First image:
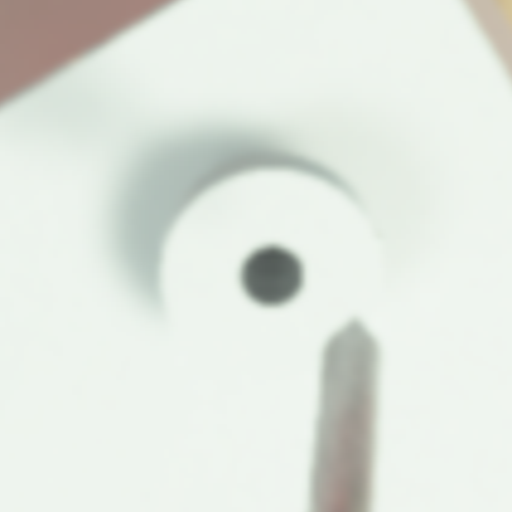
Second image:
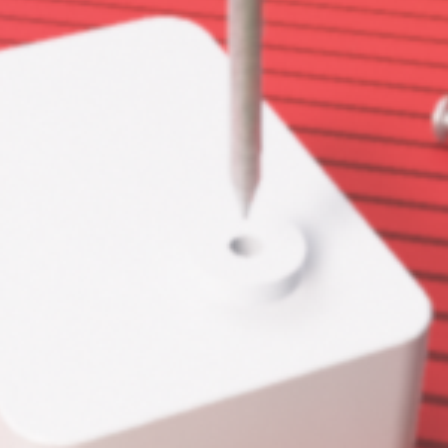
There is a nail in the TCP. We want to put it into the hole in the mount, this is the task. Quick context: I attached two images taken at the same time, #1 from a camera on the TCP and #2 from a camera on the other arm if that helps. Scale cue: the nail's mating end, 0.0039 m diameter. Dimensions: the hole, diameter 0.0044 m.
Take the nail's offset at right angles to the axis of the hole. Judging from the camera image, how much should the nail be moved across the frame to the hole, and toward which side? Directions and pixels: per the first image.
5.0 mm toward the left
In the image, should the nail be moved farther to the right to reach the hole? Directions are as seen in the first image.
No
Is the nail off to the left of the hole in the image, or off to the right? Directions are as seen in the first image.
It's off to the right.
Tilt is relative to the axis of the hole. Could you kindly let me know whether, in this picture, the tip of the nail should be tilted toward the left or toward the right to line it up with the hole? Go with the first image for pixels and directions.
The tip should be tilted toward the left.
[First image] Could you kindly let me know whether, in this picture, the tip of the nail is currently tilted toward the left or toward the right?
The tip is tilted toward the right.
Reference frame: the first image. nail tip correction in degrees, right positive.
-5.3
